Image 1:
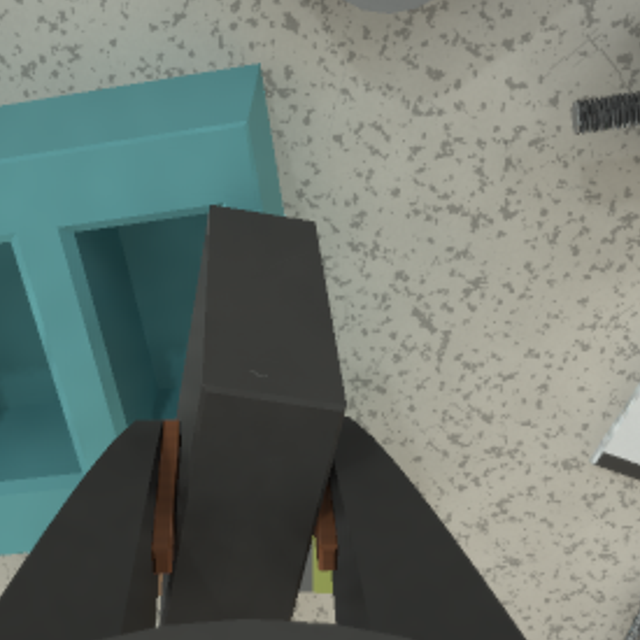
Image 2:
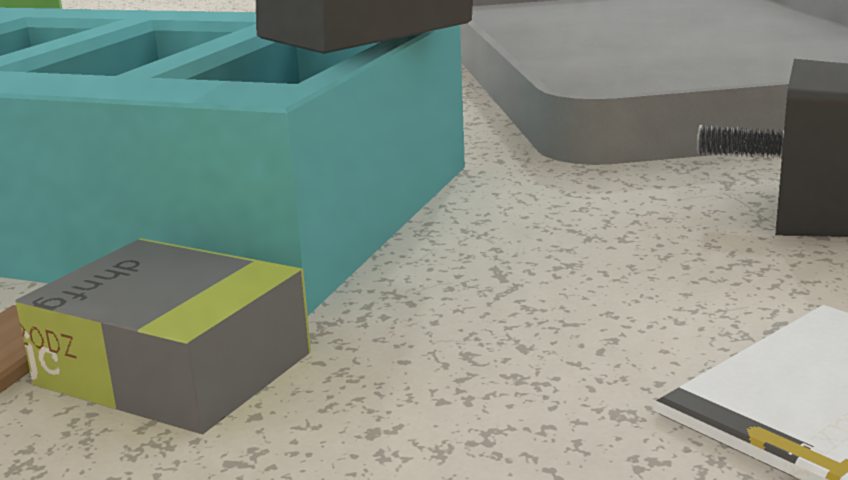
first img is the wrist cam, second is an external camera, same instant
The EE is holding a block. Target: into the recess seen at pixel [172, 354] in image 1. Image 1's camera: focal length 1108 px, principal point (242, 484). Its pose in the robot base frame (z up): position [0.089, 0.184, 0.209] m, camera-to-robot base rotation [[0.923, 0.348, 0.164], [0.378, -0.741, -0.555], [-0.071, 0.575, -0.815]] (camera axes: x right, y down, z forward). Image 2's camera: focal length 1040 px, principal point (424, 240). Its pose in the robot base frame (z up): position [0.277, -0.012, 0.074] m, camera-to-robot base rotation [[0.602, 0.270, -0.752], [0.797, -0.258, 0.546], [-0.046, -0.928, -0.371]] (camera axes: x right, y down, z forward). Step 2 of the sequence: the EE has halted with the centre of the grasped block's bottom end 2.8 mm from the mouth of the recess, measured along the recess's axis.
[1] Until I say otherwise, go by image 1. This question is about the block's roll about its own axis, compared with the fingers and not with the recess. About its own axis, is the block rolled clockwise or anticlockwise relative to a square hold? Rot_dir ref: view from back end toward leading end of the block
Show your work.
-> Across its leading end, its midline runs from (195, 318) to (287, 332)
Square in the fingers, that would run from (194, 326) to (288, 324)
So it's rolled about 11° clockwise
Answer: clockwise

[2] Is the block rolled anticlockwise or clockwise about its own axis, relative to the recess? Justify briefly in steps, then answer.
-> Across its leading end, its midline runs from (195, 318) to (287, 332)
Matched to the recess, that would run from (195, 333) to (287, 318)
So it's rolled about 20° clockwise
Answer: clockwise

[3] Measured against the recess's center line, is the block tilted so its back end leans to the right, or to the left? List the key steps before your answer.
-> Leading end at (241, 325)
50 mm back along its center line: (244, 488)
If it were straight, that would be at (215, 493)
The difference has a component of 27.0 px to the right
At about 7.37 px/mm, that's 27.0 / 7.37 = 3.7 mm
Its back end leans asin(3.7 / 50) = 4° that way, so its leading end points to the left
Answer: right

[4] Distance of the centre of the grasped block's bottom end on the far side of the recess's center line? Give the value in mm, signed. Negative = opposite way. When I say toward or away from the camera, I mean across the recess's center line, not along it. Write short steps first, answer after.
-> Image 1: leading end at (241, 325), recess at (172, 354)
Image 2: leading end at (369, 30), recess at (293, 49)
Let g be the gap along the axis, d the offset away from image 1's camera, and s the offset to the right in image 1
s ≈ 10.8 mm
In image 1 it looks -7.8 mm out along the axis: 0.49 g + 0.87 d - 0.05 s = -7.8
In image 2 it looks 2.4 mm out along the axis: 0.98 g - 0.12 d - 0.15 s = 2.4
Solving: g = 2.9 mm, d = -10.0 mm
Answer: -10.0

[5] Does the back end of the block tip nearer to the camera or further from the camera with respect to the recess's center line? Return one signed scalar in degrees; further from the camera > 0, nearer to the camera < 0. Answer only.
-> -2

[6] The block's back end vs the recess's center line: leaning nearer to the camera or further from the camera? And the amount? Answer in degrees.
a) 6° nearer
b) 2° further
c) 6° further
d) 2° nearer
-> d

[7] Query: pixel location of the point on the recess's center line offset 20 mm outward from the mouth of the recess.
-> (157, 412)

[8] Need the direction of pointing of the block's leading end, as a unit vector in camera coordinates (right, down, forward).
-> [-0.01, -0.56, 0.83]

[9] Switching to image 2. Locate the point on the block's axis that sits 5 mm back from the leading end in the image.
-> (369, 4)

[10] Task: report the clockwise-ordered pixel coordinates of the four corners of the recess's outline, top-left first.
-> (166, 75), (294, 24), (400, 26), (292, 80)

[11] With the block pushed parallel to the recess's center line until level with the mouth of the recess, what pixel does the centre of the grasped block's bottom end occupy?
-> (370, 45)

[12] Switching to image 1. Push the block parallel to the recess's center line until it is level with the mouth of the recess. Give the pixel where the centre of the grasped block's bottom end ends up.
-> (242, 318)
